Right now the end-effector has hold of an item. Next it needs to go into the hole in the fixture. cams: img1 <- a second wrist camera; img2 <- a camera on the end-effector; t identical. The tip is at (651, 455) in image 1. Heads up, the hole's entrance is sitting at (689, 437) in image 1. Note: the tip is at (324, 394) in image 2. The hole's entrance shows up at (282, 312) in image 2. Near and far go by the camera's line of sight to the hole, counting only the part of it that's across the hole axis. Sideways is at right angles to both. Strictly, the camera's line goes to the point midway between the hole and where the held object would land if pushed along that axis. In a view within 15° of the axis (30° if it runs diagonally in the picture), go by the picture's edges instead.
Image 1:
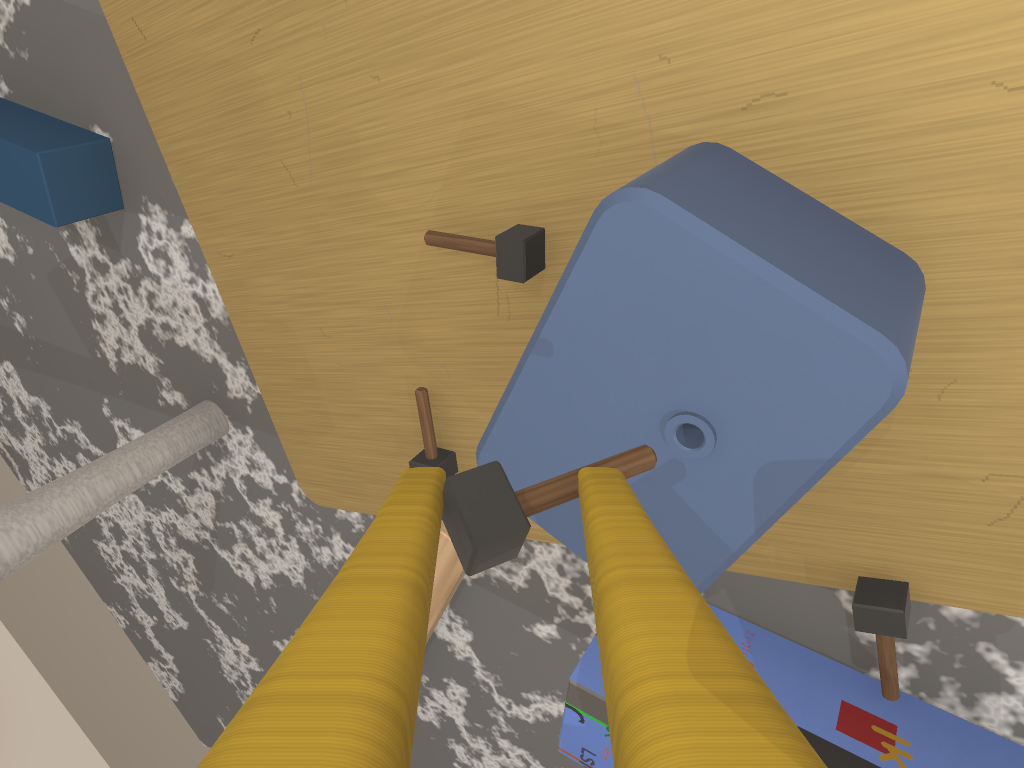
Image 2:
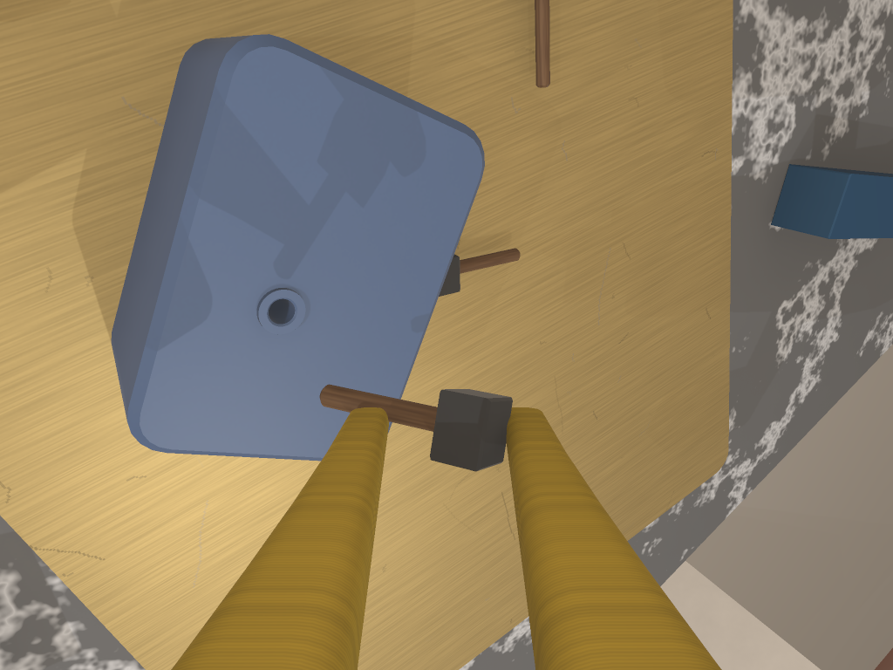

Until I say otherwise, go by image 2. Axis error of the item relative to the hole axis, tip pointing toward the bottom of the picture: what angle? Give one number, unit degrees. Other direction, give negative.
3
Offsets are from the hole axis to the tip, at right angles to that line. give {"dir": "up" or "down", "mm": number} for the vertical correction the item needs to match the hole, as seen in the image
{"dir": "up", "mm": 9}
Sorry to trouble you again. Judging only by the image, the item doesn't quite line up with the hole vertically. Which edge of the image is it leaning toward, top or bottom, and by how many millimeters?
Bottom, 9 mm
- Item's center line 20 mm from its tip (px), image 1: (542, 496)
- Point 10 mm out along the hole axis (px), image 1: (671, 465)
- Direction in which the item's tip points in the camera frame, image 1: [0.89, -0.27, 0.35]
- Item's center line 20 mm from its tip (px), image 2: (419, 415)
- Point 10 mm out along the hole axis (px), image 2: (297, 329)
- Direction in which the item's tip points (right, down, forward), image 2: [-0.89, -0.14, 0.43]
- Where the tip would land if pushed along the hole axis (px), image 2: (289, 351)
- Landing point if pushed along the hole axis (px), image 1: (692, 396)
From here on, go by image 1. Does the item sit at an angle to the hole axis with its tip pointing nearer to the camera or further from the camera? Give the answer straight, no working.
Nearer
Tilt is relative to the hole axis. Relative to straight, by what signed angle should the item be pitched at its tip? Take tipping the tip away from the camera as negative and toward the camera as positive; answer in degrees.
-16°
